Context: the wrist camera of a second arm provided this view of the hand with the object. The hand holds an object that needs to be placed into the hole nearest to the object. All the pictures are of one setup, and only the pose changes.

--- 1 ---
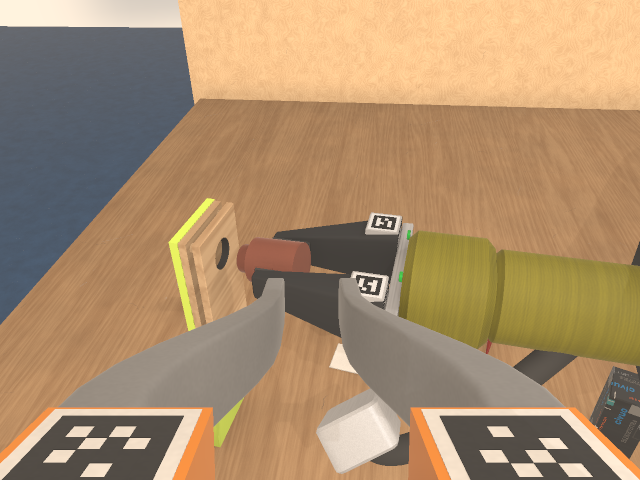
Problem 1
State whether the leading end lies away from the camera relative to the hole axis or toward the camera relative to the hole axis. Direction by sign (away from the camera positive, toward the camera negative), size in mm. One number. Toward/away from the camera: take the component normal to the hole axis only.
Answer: 2.7
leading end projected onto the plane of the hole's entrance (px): (224, 255)
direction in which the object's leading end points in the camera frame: [-0.93, -0.10, 0.37]
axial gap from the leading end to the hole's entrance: 11.2 mm

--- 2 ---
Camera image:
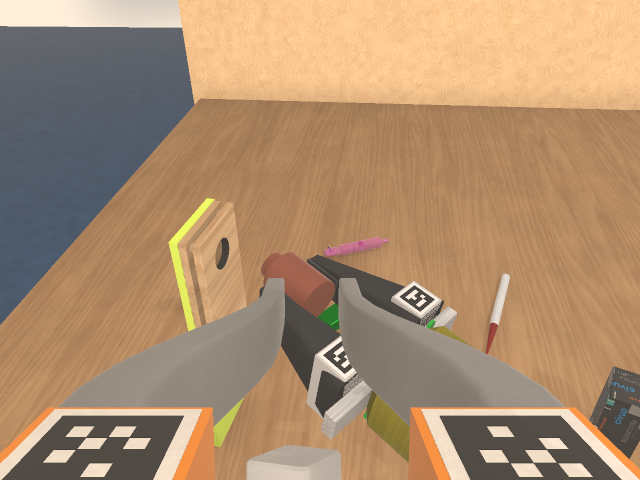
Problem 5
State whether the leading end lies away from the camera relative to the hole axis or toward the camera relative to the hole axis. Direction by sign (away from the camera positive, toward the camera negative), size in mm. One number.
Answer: -1.2
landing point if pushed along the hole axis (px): (221, 256)
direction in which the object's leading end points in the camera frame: [-0.70, -0.51, 0.49]
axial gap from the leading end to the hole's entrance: 28.6 mm

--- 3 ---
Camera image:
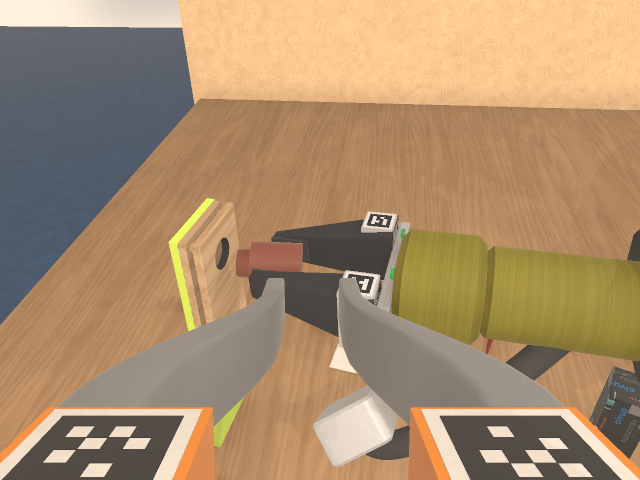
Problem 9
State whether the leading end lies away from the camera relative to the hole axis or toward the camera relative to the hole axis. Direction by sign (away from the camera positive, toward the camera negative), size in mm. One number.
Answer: 3.7
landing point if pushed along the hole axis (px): (224, 260)
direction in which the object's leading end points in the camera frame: [-1.00, -0.04, 0.03]
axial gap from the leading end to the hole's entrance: 8.3 mm

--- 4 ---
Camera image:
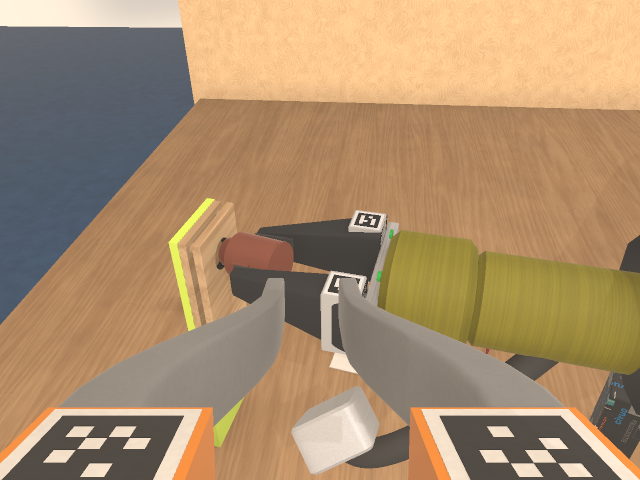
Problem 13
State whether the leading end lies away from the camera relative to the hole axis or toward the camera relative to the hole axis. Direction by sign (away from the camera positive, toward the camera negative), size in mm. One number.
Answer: -0.7
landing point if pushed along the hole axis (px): (222, 250)
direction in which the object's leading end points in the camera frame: [-0.86, -0.20, 0.46]
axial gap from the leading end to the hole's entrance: 2.8 mm

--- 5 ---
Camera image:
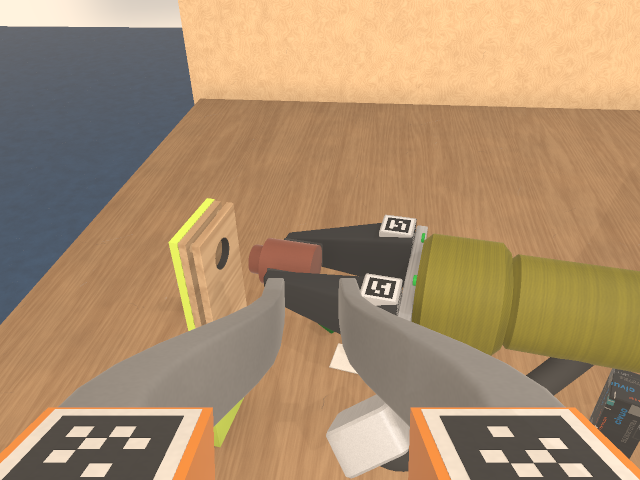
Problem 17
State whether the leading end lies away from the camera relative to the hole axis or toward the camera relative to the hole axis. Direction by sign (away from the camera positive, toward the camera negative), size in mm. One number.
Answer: 0.0
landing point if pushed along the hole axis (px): (222, 253)
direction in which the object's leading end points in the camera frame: [-0.96, -0.14, 0.24]
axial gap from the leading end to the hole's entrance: 18.0 mm

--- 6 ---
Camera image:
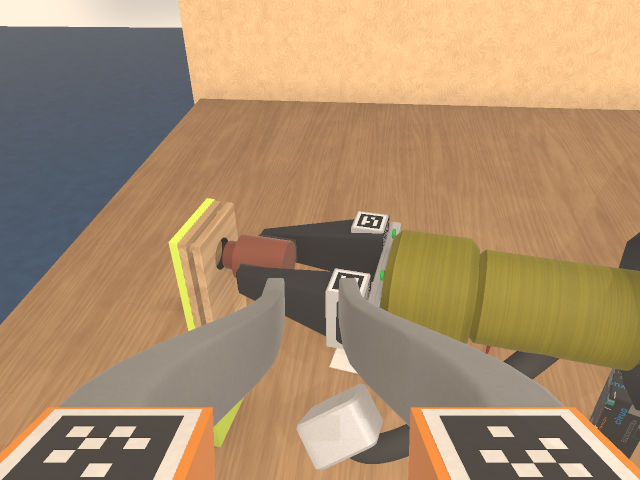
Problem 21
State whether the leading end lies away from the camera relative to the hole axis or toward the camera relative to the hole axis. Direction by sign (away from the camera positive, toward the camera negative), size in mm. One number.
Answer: 0.0
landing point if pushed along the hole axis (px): (222, 253)
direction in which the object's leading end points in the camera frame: [-0.96, -0.14, 0.24]
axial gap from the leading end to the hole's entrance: 3.3 mm

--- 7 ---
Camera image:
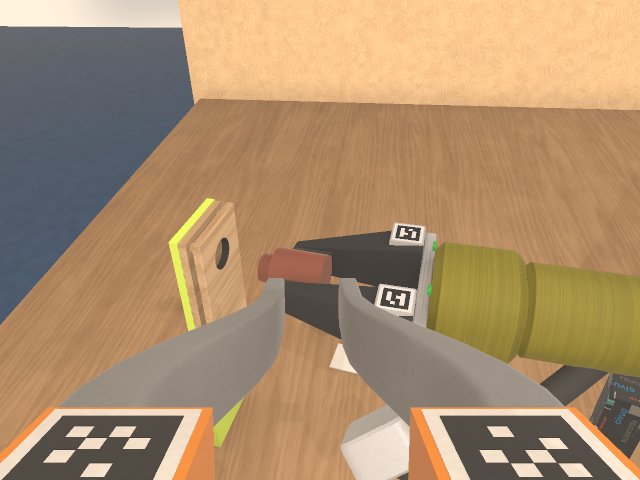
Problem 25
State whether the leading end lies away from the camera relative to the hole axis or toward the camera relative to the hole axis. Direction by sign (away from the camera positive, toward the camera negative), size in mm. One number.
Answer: -1.3
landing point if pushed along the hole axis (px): (220, 260)
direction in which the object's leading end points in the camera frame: [-0.95, -0.15, 0.27]
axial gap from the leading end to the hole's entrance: 24.3 mm

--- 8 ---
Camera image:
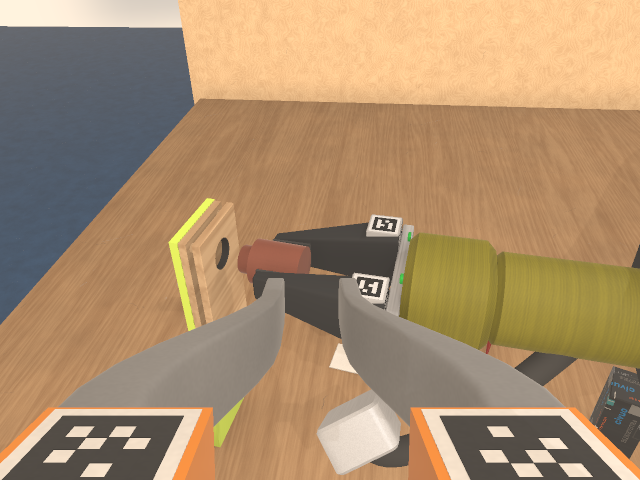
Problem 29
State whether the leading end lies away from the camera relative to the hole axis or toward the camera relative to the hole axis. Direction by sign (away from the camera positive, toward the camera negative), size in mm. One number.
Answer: 1.7
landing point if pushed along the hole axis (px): (223, 255)
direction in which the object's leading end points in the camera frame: [-0.95, -0.16, 0.26]
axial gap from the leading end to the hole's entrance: 11.5 mm
